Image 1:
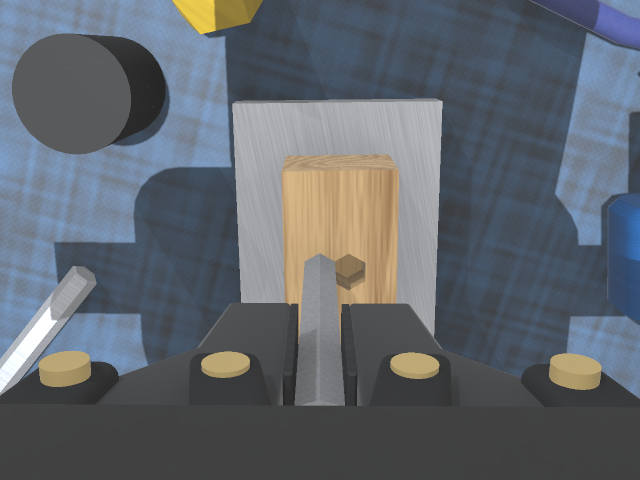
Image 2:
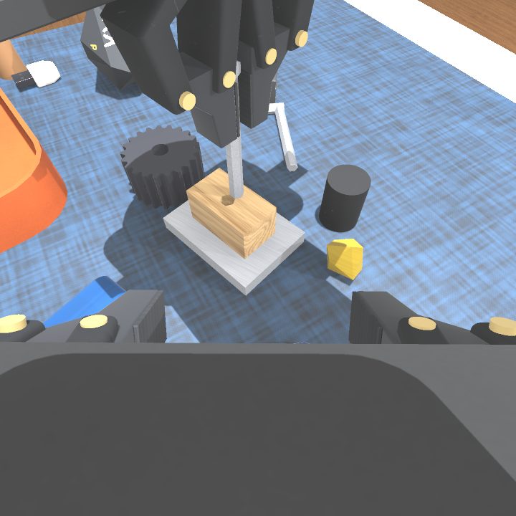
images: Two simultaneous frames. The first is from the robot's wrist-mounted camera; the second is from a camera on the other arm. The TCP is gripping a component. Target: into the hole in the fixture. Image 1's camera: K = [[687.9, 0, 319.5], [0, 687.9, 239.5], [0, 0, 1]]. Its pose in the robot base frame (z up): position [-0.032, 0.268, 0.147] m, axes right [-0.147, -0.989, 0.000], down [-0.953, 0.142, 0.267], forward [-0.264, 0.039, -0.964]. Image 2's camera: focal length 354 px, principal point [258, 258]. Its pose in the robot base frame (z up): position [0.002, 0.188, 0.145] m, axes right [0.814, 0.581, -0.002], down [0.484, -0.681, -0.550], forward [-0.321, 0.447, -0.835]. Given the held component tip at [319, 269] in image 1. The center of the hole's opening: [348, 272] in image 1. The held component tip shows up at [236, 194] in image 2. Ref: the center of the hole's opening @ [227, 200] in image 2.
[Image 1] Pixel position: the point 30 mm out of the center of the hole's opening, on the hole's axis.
[357, 338]
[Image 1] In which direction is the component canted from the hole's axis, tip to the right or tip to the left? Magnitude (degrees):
0°
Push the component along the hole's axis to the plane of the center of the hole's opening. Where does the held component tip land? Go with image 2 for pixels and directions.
[237, 194]
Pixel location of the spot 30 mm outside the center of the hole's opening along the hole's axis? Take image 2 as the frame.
[221, 145]
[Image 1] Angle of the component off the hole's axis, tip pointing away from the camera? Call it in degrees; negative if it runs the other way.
0
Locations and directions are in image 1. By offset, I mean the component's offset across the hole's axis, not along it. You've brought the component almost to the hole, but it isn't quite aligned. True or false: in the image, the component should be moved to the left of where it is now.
False
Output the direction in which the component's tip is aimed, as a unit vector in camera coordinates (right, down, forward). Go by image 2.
[0.00, 0.55, 0.84]
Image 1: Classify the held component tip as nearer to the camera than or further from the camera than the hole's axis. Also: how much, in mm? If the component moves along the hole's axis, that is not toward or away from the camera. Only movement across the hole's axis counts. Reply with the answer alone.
1.0 mm nearer
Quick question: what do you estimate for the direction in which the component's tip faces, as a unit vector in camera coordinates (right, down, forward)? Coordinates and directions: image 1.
[0.00, -0.27, 0.96]
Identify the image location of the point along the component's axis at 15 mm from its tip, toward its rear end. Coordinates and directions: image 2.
[235, 169]
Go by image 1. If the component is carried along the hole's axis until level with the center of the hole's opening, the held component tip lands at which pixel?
[319, 268]
